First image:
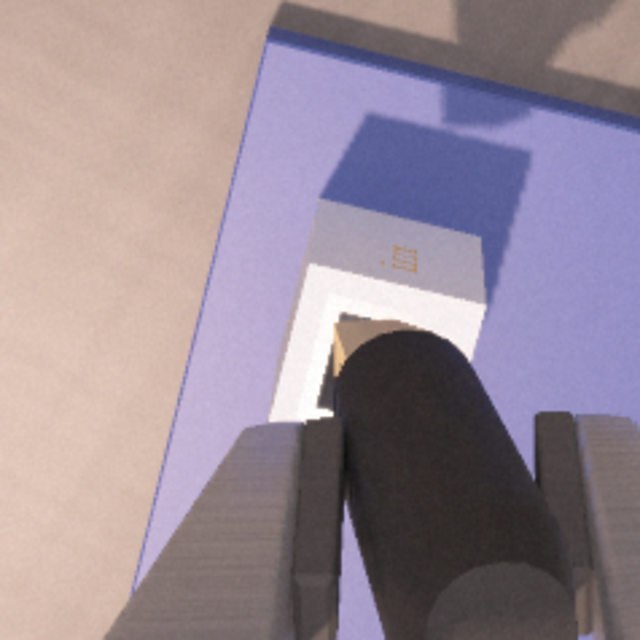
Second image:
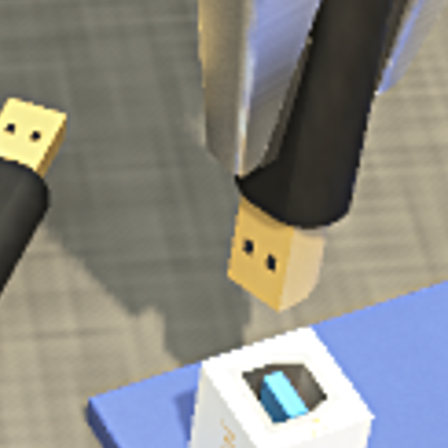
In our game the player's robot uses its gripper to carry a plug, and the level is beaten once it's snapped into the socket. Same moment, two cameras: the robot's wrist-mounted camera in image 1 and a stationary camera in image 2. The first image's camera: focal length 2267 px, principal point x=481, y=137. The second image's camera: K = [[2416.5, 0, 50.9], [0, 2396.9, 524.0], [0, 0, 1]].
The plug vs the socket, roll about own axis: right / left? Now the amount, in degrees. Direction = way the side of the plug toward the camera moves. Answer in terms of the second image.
15.6° right
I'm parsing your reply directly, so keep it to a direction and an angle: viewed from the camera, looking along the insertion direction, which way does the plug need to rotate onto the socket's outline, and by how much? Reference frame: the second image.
clockwise 15.6°
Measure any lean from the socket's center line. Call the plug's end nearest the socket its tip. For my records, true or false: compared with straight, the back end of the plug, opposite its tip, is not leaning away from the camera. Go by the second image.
False
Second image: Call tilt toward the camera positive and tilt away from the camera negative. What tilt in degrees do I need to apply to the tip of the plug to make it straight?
-9.6°
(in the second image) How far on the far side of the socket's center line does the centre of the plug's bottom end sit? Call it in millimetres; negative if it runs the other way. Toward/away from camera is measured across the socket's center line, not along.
4.0
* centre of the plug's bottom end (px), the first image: x=385, y=371
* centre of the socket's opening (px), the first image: x=375, y=370
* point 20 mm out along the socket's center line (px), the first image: x=370, y=481
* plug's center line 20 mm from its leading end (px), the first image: x=421, y=460
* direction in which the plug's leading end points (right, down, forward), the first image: [-0.16, -0.18, 0.97]
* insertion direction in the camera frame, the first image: [-0.03, -0.29, 0.96]
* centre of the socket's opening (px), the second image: x=286, y=389
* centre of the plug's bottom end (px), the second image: x=275, y=284
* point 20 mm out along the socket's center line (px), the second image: x=310, y=269
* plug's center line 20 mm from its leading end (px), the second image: x=303, y=134
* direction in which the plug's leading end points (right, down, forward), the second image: [-0.08, 0.73, 0.68]
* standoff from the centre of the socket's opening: 12.6 mm
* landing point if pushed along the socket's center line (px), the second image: x=262, y=358
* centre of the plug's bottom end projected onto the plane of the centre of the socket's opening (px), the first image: x=387, y=308
